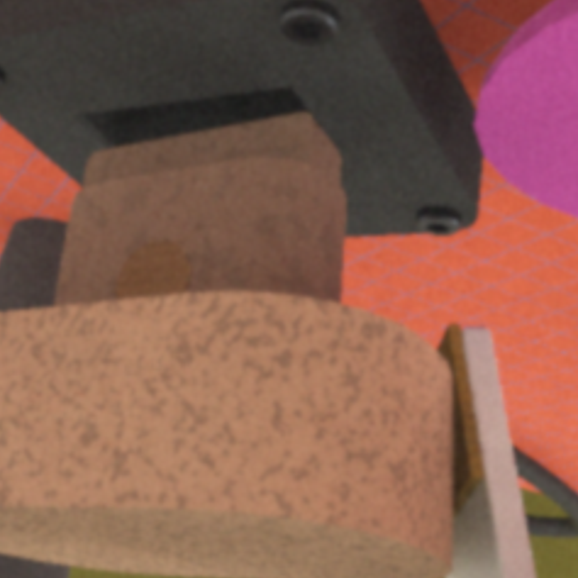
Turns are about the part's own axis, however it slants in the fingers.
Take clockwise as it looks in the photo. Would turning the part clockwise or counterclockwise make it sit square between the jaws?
clockwise
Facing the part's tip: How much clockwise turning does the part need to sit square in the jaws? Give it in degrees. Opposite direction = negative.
-30
